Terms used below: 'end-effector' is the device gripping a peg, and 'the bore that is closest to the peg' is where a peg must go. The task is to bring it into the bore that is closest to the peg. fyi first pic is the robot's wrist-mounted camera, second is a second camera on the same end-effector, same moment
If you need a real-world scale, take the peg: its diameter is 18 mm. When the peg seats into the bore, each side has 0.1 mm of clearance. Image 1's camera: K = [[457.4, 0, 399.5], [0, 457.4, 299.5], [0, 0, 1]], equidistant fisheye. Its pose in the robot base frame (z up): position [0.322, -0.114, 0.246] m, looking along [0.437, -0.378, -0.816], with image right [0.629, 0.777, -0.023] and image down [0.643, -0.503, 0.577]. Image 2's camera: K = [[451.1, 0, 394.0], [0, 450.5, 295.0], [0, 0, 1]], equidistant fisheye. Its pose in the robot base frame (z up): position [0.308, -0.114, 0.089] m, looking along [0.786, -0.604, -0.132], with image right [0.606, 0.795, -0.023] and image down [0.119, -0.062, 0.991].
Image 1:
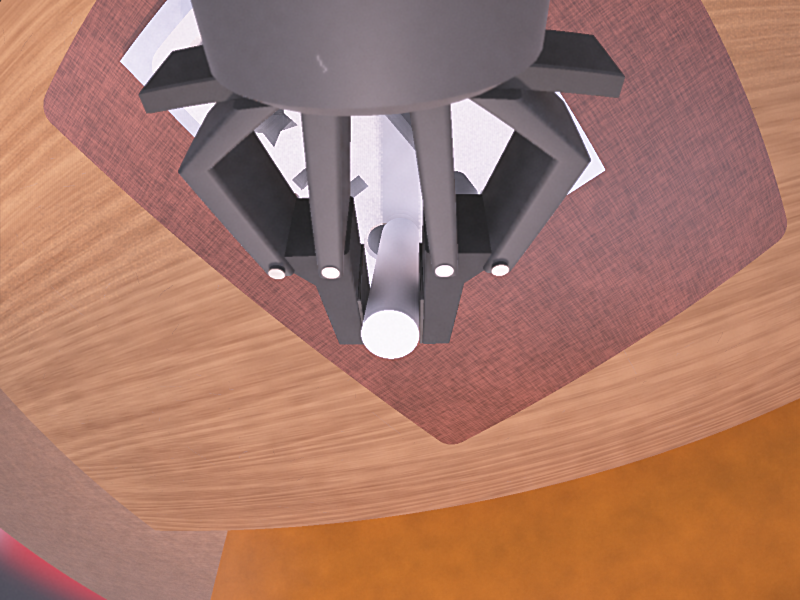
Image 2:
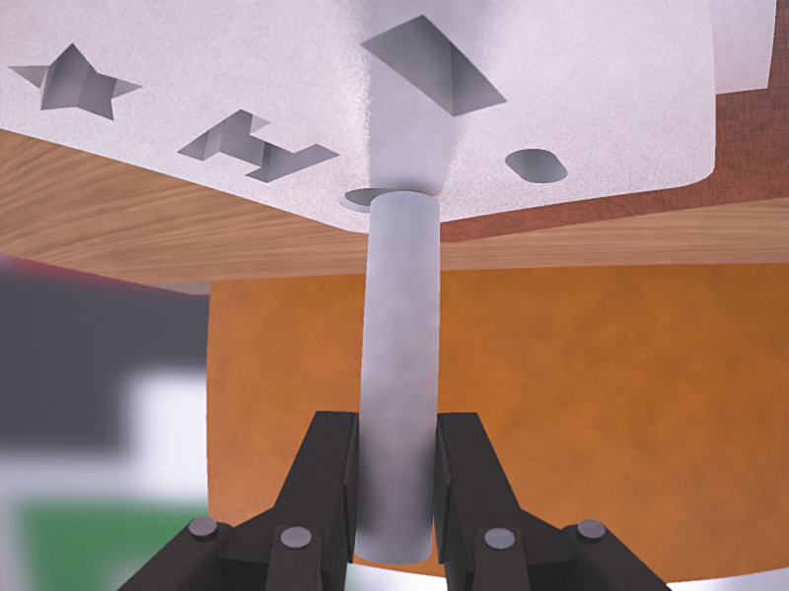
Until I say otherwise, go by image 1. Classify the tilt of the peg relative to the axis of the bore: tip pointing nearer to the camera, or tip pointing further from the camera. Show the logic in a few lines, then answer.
Tip at (400, 235)
50 mm back along its center line: (395, 282)
If it were straight, that would be at (397, 294)
The difference has a component of 11.4 px nearer to the camera
At about 2.16 px/mm, that's 11.4 / 2.16 = 5.3 mm
Its back end leans asin(5.3 / 50) = 6° that way, so its tip points further from the camera
Answer: further
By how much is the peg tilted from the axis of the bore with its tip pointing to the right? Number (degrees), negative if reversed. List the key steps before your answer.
Tip at (400, 235)
50 mm back along its center line: (395, 282)
If it were straight, that would be at (397, 294)
The difference has a component of 3.2 px to the left
At about 2.6 px/mm, that's 3.2 / 2.6 = 1.2 mm
Its back end leans asin(1.2 / 50) = 1° that way, so its tip points to the right
Answer: +1
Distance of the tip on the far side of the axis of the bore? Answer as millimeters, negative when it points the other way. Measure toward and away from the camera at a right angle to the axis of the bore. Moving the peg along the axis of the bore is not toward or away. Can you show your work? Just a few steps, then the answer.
Image 1: tip at (400, 235), bore at (385, 242)
Image 2: tip at (405, 206), bore at (377, 202)
Let g be the gap along the axis, d the offset away from image 1's camera, and s the offset to the right in image 1
s ≈ 6.9 mm
In image 1 it looks -4.1 mm out along the axis: 0.47 g + 0.88 d - 0.03 s = -4.1
In image 2 it looks 1.0 mm out along the axis: 0.94 g + 0.33 d + 0.02 s = 1.0
Solving: g = 3.0 mm, d = -6.0 mm
Answer: -6.0
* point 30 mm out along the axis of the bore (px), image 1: (382, 275)
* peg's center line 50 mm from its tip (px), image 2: (398, 404)
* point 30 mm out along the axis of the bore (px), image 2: (374, 311)
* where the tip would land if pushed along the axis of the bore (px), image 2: (405, 195)
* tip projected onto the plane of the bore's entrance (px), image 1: (400, 232)
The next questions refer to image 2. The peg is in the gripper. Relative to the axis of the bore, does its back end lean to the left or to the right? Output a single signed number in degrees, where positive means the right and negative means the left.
-1
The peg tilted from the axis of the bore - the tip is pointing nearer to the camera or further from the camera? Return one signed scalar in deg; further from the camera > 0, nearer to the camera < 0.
+6
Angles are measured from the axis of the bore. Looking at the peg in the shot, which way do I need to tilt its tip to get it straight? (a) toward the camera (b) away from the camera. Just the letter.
a
